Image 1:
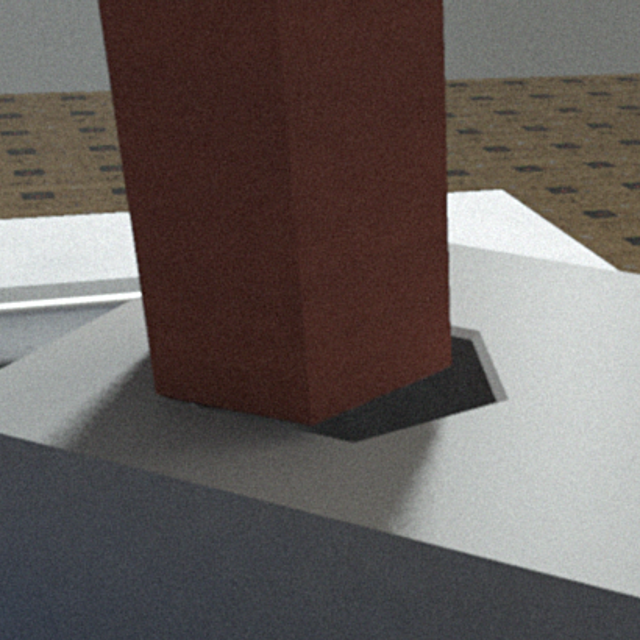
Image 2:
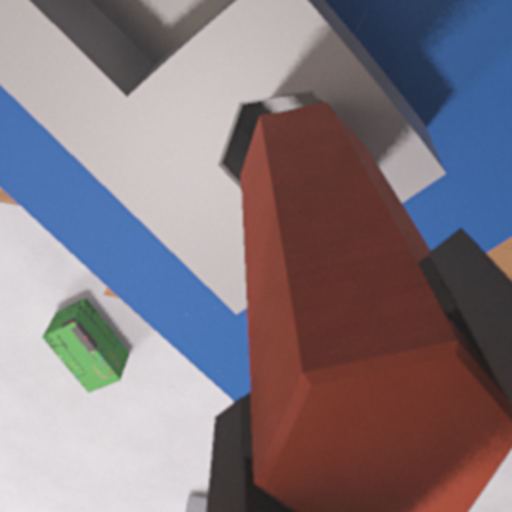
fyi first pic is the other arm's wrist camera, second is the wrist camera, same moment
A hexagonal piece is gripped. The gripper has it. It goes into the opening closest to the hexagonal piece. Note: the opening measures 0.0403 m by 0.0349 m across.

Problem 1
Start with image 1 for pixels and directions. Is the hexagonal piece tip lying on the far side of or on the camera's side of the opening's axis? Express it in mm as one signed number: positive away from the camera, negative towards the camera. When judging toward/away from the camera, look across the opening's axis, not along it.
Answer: -1.1
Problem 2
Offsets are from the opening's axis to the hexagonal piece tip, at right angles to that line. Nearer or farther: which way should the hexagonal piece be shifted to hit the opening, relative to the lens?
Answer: Farther
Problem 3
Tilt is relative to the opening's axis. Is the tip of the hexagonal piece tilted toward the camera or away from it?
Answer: away
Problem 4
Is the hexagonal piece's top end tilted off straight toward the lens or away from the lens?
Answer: Toward the lens, 7 degrees.
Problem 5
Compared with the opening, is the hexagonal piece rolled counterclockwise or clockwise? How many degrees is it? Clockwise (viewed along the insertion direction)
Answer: Counterclockwise, 2°
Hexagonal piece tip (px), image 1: [299, 347]
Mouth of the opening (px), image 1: [340, 364]
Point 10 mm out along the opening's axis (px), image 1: [342, 284]
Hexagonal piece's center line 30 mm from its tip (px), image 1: [278, 101]
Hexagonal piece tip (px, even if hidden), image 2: [303, 161]
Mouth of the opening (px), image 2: [287, 154]
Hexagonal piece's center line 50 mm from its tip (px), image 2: [326, 229]
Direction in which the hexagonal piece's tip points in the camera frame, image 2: [-0.01, -0.52, 0.85]
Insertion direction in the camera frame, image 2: [0.11, -0.59, 0.80]
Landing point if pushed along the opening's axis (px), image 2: [304, 157]
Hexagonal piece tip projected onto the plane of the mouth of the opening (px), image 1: [299, 366]
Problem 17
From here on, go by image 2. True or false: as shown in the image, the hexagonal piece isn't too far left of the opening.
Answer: True
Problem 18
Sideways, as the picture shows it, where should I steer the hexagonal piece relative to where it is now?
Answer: Further left
